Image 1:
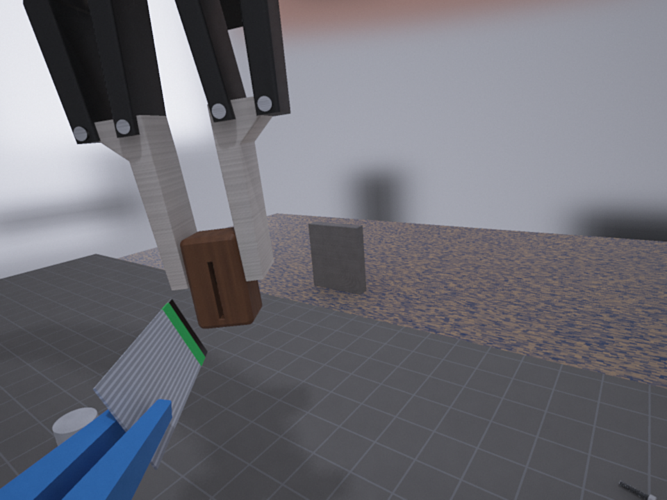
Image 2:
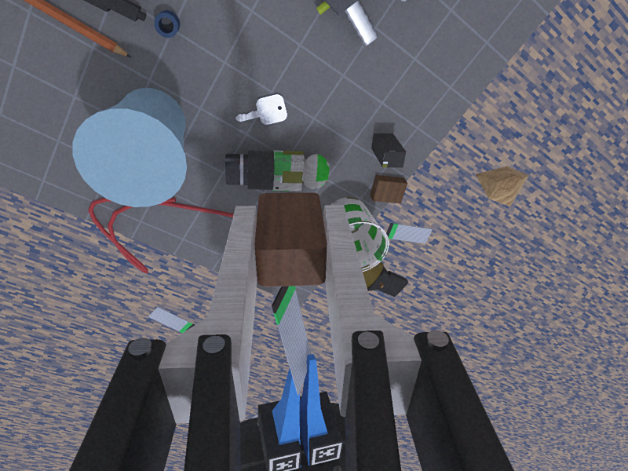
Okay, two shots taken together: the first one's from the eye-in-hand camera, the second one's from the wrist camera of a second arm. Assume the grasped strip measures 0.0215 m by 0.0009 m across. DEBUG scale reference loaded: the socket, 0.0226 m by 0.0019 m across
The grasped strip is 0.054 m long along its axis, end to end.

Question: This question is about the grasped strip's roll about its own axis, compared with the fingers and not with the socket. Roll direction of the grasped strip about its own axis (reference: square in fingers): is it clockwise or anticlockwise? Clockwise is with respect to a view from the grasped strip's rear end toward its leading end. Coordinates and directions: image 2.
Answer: Anticlockwise
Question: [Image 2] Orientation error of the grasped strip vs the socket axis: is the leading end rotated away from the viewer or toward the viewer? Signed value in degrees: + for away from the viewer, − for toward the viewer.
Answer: 2
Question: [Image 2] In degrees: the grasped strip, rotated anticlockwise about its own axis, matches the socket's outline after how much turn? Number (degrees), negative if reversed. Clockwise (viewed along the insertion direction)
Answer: -20
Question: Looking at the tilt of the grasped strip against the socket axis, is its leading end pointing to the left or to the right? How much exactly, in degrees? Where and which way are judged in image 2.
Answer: Left, 10°
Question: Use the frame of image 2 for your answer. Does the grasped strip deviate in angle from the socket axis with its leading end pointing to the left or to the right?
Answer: Left
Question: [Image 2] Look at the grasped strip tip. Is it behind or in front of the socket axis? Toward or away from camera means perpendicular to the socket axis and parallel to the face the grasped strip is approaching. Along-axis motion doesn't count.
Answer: Behind
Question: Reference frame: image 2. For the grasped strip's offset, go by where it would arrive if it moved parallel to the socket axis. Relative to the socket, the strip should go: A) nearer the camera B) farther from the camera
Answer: A
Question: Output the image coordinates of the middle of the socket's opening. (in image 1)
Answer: (215, 291)
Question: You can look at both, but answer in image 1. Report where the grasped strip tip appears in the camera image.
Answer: (189, 326)
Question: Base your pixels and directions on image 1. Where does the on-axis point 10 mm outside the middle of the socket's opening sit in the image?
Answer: (206, 301)
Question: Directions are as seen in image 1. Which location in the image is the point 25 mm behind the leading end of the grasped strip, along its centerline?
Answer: (167, 362)
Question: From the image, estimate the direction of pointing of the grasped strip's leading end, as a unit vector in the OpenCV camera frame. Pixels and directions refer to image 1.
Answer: [-0.12, -0.21, 0.97]
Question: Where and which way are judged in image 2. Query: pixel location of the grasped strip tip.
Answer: (281, 287)
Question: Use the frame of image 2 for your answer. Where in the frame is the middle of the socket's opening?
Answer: (288, 252)
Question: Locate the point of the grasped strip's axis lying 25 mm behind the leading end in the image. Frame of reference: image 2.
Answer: (293, 331)
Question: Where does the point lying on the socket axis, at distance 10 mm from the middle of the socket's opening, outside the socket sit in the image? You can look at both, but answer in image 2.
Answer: (289, 273)
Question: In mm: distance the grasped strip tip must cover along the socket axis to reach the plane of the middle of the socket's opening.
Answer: 20.2 mm
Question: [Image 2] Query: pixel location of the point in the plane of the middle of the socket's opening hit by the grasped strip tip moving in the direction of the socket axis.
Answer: (280, 245)
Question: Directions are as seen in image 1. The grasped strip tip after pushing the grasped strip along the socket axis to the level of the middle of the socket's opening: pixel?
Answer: (210, 302)
